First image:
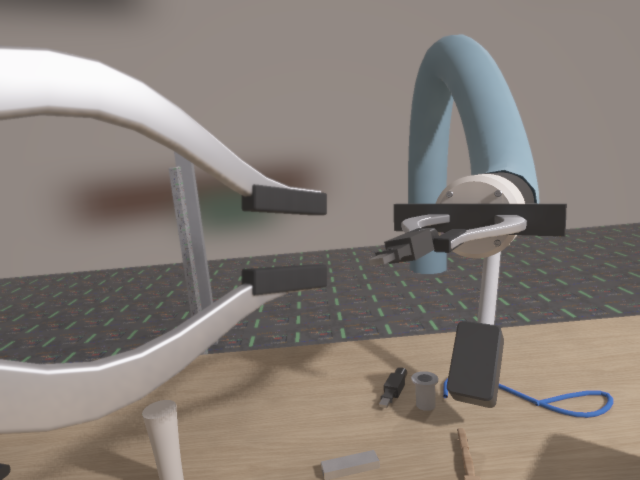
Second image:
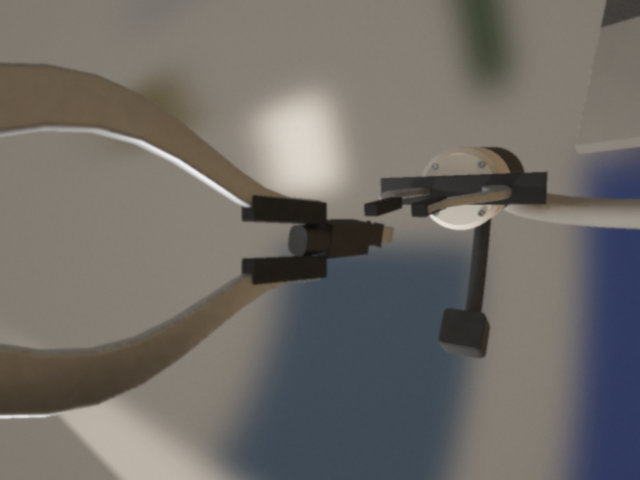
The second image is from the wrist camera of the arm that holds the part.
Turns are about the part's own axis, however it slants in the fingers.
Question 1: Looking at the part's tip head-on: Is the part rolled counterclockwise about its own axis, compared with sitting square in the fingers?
Yes
